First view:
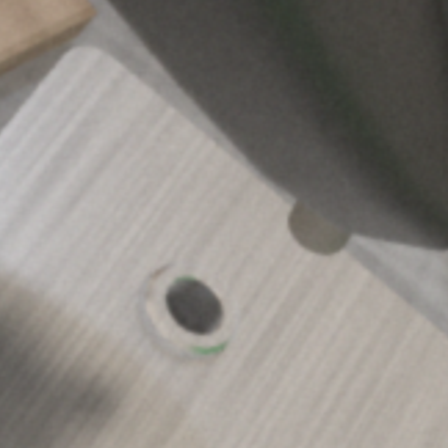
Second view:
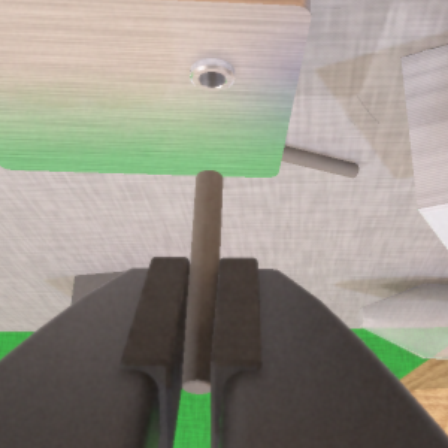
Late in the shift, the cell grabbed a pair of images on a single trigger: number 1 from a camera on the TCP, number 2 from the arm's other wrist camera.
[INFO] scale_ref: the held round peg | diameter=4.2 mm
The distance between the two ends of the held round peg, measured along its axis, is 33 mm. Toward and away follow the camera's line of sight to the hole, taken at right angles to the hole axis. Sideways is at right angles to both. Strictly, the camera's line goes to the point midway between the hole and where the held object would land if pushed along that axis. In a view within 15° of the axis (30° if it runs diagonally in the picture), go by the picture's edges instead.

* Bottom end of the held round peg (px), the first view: (317, 229)
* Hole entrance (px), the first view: (195, 305)
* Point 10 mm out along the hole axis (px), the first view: (256, 256)
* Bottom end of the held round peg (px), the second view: (209, 177)
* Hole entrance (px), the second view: (212, 80)
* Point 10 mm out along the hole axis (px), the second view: (210, 133)
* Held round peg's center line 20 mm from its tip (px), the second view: (203, 294)
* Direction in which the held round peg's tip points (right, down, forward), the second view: [0.00, -0.79, 0.61]
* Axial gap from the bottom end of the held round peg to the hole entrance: 17 mm
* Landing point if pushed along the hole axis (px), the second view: (212, 84)
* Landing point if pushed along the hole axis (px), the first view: (208, 315)

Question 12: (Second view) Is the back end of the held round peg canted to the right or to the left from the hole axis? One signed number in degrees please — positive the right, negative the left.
-1

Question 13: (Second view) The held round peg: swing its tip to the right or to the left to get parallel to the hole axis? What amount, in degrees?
1° left

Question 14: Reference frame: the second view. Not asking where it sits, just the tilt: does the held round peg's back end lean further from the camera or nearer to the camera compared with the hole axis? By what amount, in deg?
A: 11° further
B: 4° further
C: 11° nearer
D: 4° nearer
C

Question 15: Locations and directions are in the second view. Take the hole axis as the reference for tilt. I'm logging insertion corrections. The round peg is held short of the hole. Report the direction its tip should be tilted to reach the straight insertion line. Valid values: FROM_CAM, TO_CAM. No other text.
TO_CAM

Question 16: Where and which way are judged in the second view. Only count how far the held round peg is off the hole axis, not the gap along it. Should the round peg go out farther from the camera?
No

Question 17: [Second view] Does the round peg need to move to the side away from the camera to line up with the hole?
No

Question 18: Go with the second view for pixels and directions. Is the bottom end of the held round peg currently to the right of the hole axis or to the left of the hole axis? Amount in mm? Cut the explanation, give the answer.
0 mm

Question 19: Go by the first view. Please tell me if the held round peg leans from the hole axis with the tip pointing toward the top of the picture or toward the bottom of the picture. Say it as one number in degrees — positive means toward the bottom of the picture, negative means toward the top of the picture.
+10
